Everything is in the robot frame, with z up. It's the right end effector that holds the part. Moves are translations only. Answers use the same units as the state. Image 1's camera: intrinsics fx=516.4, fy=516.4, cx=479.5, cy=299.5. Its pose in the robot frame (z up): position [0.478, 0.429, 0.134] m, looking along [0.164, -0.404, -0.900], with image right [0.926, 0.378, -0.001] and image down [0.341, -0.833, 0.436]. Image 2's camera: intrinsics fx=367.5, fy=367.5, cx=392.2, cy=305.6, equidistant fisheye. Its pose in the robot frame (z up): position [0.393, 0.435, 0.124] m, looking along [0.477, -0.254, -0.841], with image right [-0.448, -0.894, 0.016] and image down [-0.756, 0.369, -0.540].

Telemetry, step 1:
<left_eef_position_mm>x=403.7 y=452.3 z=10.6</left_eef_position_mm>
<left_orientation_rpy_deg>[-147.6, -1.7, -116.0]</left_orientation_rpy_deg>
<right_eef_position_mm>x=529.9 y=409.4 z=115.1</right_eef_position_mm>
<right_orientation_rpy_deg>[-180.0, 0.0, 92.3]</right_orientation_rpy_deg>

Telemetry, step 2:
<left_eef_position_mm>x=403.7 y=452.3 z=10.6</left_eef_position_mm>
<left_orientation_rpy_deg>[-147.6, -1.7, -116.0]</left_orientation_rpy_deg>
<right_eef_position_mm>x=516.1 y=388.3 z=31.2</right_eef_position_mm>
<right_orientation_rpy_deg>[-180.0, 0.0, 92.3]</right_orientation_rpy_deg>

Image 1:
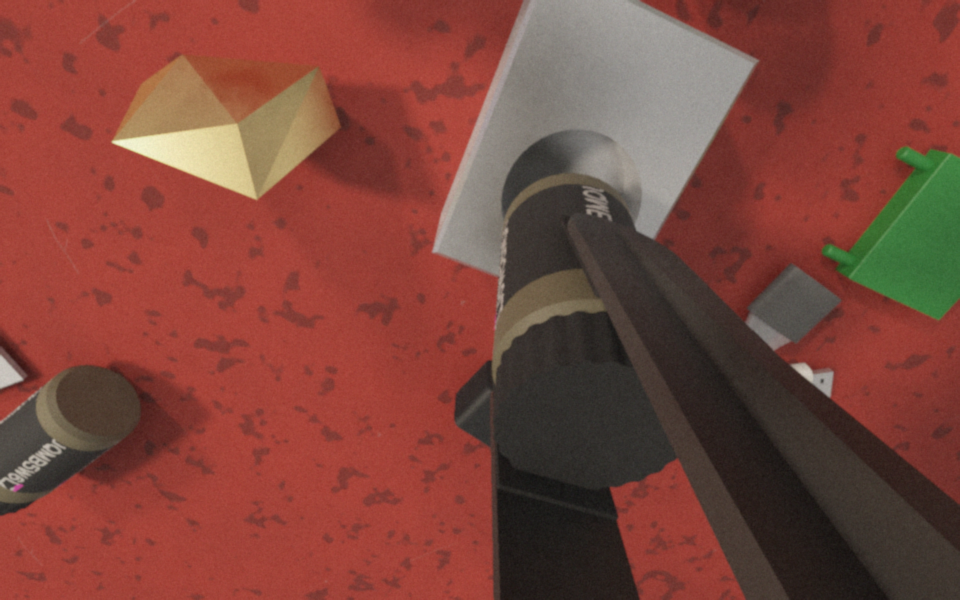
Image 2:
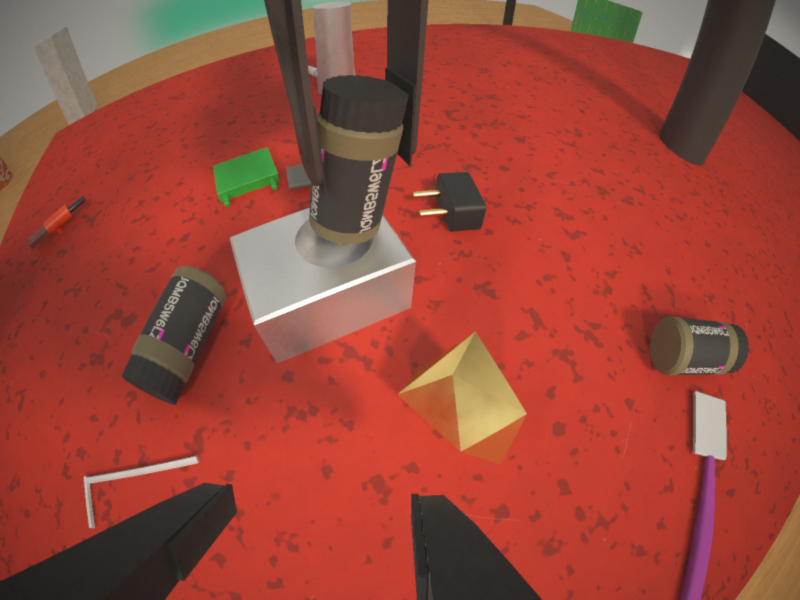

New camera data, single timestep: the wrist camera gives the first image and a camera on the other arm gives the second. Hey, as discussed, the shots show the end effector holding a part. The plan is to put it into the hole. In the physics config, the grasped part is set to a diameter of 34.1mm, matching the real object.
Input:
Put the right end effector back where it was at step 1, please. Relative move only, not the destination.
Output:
x=13.8 y=21.1 z=83.9
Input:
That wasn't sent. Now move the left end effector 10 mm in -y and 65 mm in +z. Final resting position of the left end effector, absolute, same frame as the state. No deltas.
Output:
x=403.7 y=442.3 z=75.6
